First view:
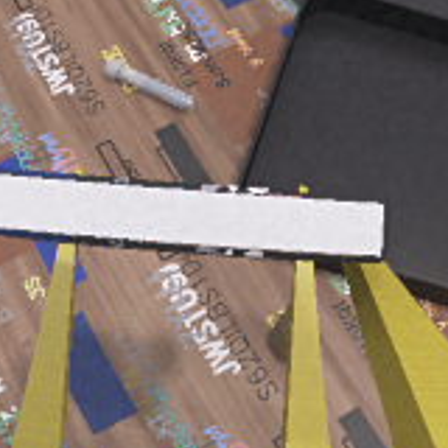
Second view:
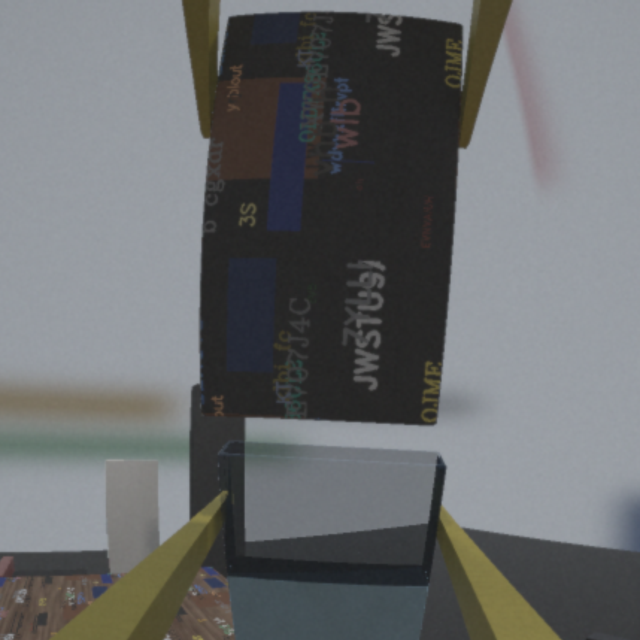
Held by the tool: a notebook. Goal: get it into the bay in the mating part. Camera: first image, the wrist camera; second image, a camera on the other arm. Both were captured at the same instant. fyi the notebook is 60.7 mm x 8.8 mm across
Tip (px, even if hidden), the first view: (172, 235)
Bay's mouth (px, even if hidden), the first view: (189, 206)
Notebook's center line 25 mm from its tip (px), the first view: (170, 232)
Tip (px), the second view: (318, 416)
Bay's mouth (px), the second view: (332, 452)
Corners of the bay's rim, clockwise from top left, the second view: (230, 441), (436, 452), (442, 464), (222, 452)
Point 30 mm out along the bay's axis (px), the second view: (337, 347)
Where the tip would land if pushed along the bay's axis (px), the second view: (316, 462)
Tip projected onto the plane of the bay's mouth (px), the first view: (173, 236)
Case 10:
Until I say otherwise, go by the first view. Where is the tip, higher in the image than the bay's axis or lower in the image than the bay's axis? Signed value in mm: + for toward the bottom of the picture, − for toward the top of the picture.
8.3
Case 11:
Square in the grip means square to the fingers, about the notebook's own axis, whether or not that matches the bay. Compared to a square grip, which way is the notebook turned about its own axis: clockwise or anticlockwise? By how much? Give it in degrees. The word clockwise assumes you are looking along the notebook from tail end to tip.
0.0 deg
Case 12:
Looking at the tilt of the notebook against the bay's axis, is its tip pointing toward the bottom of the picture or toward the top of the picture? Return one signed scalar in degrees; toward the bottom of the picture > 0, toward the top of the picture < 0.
0.0
